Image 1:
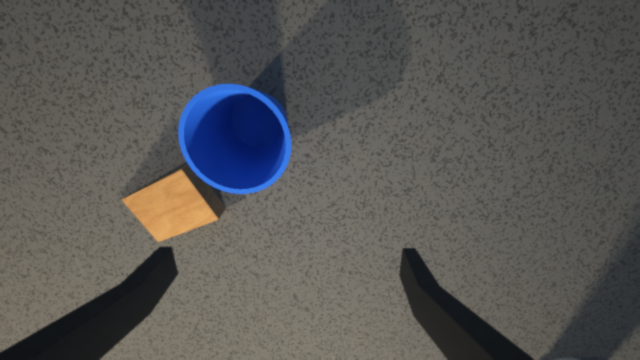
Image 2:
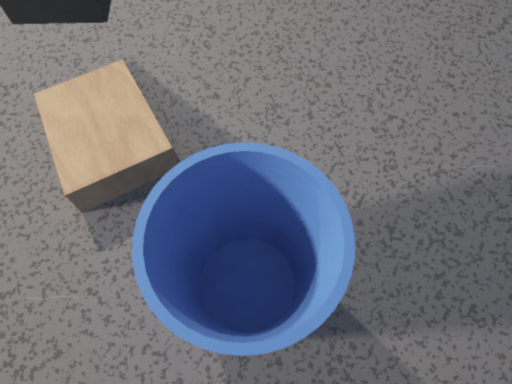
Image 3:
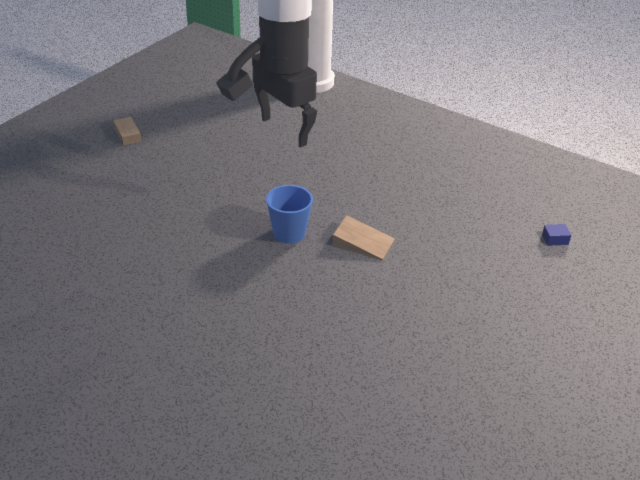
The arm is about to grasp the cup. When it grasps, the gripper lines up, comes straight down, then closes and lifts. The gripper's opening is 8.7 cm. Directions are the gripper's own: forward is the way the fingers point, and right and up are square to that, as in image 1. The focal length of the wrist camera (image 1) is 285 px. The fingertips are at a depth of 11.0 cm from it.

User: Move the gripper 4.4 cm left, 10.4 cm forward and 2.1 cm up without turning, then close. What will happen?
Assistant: It's held firmly, and lifts cleanly.
